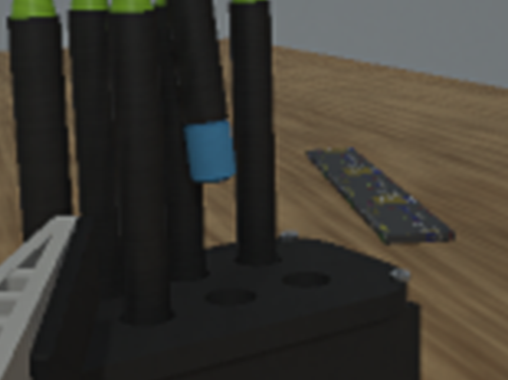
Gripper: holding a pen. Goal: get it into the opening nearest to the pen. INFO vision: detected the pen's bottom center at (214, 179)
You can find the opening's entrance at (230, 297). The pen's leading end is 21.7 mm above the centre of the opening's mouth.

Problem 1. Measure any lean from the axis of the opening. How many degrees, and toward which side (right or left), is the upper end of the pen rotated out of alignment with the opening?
5.6° to the left

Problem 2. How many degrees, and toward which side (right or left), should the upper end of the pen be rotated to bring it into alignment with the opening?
5.6° to the right
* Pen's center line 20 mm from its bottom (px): (200, 76)
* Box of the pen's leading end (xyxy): [197, 175, 231, 183]
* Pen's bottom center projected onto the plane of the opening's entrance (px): (218, 288)

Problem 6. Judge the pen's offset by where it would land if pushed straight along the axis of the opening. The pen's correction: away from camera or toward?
Toward the camera.

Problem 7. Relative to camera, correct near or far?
Near
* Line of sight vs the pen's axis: 77.4 degrees
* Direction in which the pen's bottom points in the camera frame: [0.14, 0.97, 0.18]
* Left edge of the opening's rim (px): (204, 298)
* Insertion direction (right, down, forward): [0.04, 0.99, 0.17]
